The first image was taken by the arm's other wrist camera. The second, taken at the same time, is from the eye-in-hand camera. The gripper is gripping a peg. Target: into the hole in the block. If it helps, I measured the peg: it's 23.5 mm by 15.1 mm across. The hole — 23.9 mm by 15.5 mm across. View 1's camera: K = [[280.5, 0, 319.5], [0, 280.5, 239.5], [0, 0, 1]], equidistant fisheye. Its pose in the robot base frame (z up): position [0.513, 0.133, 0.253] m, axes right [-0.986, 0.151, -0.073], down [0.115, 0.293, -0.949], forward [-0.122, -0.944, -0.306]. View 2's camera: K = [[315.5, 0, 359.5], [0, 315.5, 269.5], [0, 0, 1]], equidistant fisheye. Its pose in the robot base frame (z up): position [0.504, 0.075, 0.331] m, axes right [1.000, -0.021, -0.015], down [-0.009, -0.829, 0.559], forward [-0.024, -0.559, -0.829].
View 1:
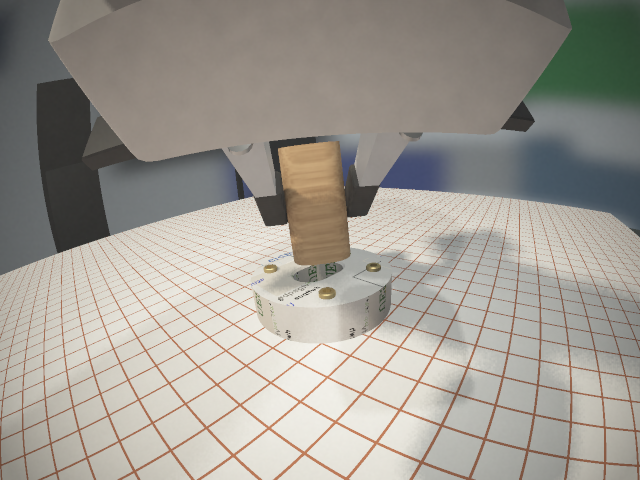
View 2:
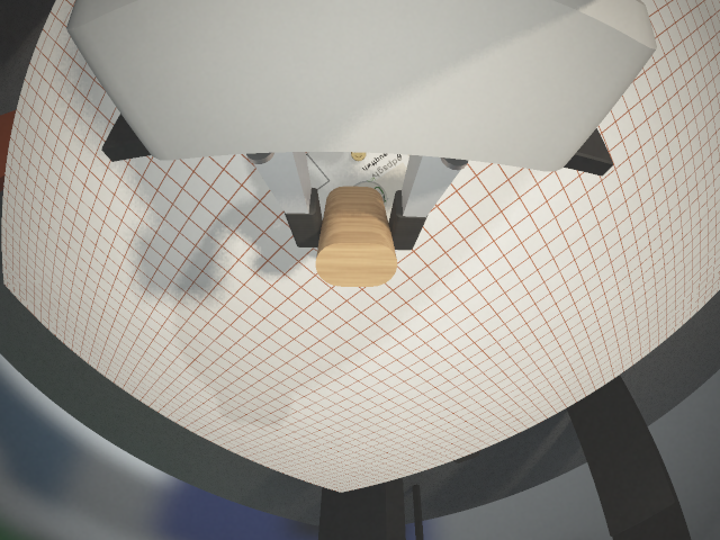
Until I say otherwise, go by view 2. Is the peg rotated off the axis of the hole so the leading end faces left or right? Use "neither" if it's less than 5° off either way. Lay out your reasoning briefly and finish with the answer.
Leading end at [354, 203]
30 mm back along its center line: [355, 239]
If it were straight, that would be at [351, 238]
The difference has a component of 3.9 px right
At about 3.07 px/mm, that's 3.9 / 3.07 = 1.3 mm
Its tail end leans asin(1.3 / 30) = 2° that way, so its leading end points left
=> neither
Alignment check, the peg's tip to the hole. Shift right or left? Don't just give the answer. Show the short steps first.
Leading end at [354, 203], hole at [359, 205]
Gap along the axis ≈ 7.1 mm
Pushed straight in, it lands at [355, 197]
Its miss has a component of 4.6 px left
Scale that way ≈ 2.32 px/mm
Offset = 4.6 / 2.32 = 2.0 mm
=> Right
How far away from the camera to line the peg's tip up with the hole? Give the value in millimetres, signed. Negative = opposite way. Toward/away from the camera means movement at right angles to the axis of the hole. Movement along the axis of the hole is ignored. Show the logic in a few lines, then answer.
View 2: leading end at [354, 203], hole at [359, 205]
View 1: leading end at [322, 256], hole at [318, 269]
Let g be the gap along the axis, d the offset away from view 2's camera, and s the offset to the right in view 2
s ≈ -2.0 mm
In view 2 it looks -0.6 mm out along the axis: 0.38 g + 0.93 d + 0.02 s = -0.6
In view 1 it looks 5.1 mm out along the axis: 0.91 g + 0.4 d - 0.01 s = 5.1
Solving: g = 7.1 mm, d = -3.5 mm
=> 3.5
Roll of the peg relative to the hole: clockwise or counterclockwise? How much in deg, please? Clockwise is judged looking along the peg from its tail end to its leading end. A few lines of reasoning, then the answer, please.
Across its leading end, its midline runs from [326, 203] to [382, 204]
Matched to the hole, that would run from [332, 219] to [377, 187]
So it's rolled about 38° clockwise
=> Clockwise, 38°
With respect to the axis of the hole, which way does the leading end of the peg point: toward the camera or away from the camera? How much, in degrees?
Toward, 1°
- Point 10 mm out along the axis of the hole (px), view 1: [316, 248]
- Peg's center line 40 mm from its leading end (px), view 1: [310, 158]
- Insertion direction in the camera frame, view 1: [0.07, 0.95, 0.31]
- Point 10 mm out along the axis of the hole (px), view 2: [358, 214]
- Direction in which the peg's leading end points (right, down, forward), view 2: [-0.03, -0.57, 0.82]
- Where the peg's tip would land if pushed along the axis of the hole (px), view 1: [323, 272]
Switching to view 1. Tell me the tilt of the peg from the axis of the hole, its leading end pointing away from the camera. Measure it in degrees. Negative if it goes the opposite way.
-1
